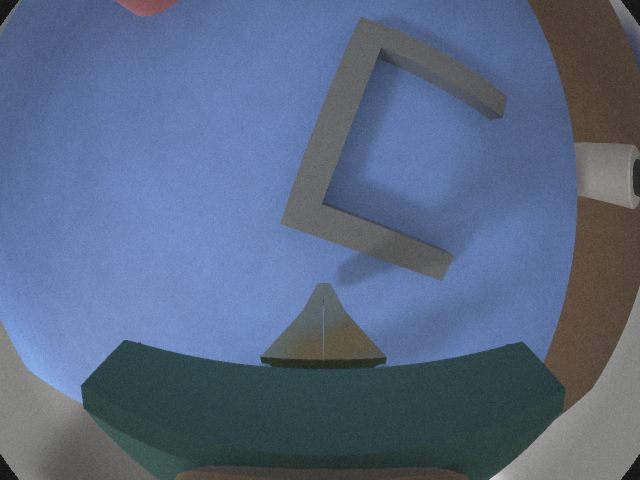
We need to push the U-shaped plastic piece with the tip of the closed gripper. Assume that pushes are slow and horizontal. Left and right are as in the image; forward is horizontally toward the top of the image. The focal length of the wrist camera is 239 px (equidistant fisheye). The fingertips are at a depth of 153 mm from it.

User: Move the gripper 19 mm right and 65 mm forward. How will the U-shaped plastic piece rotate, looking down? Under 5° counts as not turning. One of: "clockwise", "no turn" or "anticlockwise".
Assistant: no turn

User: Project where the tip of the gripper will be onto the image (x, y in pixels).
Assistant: (356, 190)

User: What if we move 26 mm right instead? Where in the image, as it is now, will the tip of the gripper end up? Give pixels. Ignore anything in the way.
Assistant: (363, 291)

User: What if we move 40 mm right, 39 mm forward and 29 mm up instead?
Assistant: (405, 249)
